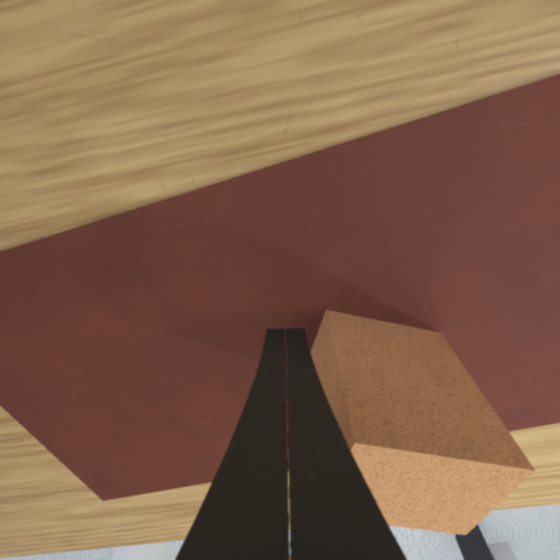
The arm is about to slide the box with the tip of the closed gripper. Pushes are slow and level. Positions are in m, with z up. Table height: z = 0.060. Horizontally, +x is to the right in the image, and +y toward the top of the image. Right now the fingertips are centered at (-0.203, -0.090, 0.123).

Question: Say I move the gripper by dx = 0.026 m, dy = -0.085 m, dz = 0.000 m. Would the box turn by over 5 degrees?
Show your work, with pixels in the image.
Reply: The push goes from (285, 346) to (336, 481).
In the image, it goes mostly down.
The center of mass is at (387, 409). Projected to the push's height, it's at (402, 451).
The push's line passes left of the center of mass.
Pushing down, left of the center of mass, turns it counterclockwise.
Answer: Yes.

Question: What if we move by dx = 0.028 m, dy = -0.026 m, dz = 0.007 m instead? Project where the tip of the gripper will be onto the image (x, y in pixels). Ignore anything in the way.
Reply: (361, 410)

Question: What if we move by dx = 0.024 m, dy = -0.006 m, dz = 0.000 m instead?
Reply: (351, 358)

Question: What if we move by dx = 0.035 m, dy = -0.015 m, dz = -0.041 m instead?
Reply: (356, 313)

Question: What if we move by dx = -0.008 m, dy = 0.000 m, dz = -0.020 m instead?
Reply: (266, 313)

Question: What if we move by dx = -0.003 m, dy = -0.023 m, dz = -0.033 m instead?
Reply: (277, 336)

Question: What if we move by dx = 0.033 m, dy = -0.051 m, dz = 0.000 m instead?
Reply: (360, 436)

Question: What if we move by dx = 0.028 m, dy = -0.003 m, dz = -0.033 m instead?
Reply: (347, 301)

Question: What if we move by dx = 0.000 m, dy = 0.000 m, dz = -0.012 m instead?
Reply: (285, 325)
